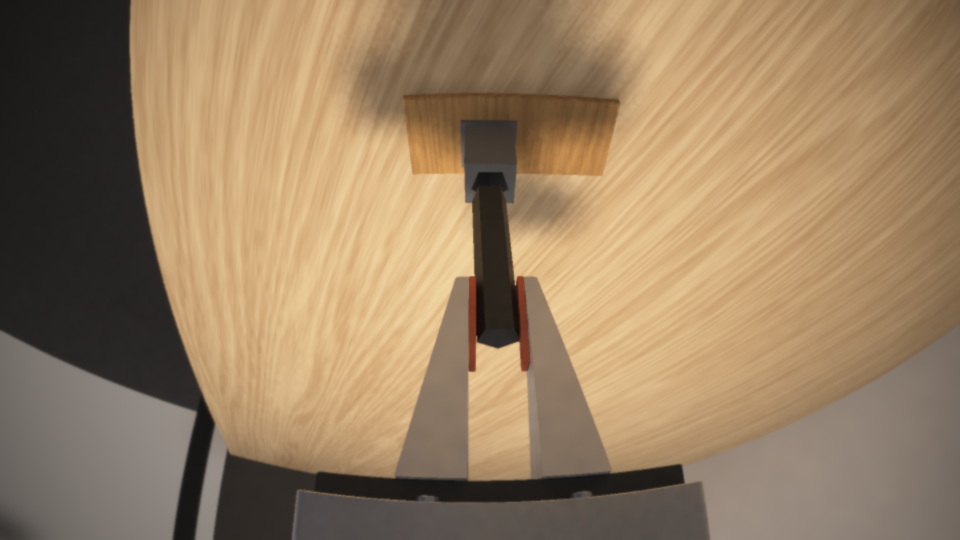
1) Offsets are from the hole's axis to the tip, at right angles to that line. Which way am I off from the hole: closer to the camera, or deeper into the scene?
Closer to the camera.
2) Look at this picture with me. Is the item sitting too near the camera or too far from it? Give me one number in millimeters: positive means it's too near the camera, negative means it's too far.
+3 mm
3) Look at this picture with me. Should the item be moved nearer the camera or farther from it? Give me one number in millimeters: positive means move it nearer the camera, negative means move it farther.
-3 mm
